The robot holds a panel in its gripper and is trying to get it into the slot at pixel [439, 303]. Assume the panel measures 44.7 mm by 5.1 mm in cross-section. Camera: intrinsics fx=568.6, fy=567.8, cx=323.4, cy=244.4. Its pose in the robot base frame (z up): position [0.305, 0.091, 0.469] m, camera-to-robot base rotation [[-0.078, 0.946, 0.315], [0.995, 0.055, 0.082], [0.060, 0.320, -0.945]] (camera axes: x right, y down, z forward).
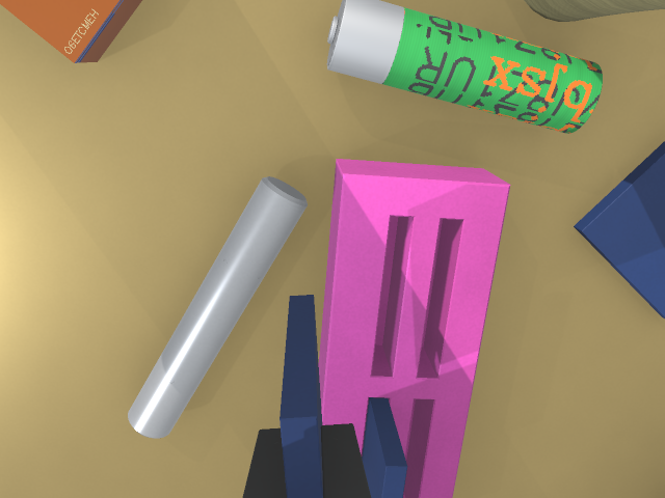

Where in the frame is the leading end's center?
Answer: (308, 388)

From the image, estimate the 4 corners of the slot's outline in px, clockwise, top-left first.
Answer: (441, 219), (463, 220), (438, 378), (417, 378)

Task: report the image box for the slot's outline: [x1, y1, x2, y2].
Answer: [417, 219, 463, 378]

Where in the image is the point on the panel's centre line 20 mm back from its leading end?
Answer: (308, 445)

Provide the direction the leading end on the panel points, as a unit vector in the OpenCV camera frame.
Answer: [-0.03, -0.29, 0.96]

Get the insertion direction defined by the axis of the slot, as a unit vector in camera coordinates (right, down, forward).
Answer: [-0.06, -0.32, 0.95]

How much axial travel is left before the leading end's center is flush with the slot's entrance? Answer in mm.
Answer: 24.7 mm

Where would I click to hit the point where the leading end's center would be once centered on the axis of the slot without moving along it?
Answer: (467, 349)

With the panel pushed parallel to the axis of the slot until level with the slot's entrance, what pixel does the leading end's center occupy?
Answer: (305, 335)

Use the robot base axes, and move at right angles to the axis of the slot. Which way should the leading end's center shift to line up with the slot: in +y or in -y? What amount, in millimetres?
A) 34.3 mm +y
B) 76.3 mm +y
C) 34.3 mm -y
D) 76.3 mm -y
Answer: A

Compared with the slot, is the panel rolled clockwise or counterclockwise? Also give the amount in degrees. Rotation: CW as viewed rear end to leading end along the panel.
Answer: 8 degrees counterclockwise

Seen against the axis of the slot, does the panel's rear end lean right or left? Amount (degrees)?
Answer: 1 degree left

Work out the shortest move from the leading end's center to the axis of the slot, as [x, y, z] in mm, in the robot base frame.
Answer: [-11.2, 34.3, 0.0]

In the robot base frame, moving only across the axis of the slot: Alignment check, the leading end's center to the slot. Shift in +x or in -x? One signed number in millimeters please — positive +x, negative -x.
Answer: -11.2

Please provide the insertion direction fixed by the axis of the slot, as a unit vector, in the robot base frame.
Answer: [0.00, 0.00, -1.00]

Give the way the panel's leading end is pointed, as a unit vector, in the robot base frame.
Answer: [0.03, 0.03, -1.00]

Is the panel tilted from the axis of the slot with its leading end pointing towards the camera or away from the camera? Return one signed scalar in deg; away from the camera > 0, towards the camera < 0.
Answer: +2

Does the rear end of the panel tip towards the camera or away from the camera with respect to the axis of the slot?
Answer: Towards

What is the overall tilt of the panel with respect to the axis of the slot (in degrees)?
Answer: 3
